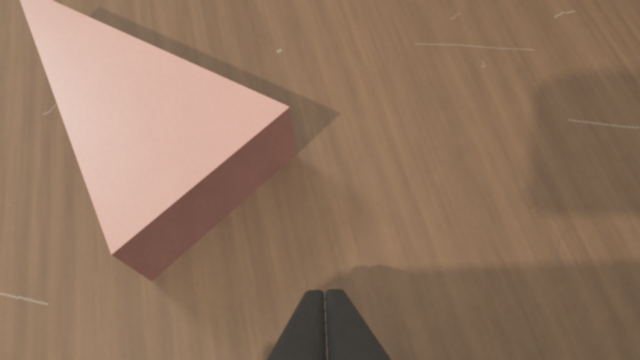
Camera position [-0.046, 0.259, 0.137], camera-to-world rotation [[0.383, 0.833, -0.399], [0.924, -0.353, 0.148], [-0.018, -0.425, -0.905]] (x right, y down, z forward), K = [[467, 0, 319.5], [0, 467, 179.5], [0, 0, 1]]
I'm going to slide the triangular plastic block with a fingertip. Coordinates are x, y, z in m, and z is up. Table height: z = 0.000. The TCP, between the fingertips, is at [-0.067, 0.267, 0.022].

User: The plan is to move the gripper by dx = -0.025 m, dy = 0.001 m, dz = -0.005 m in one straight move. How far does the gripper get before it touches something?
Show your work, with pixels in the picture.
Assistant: Path of the gripper's tip: [324, 297] to [292, 214]
Height above the table: 0.022 m to 0.016 m
Nothing is in the way.
Answer: All the way

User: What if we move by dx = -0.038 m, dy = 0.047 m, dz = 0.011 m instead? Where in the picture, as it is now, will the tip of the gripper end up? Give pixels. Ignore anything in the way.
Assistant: [429, 89]
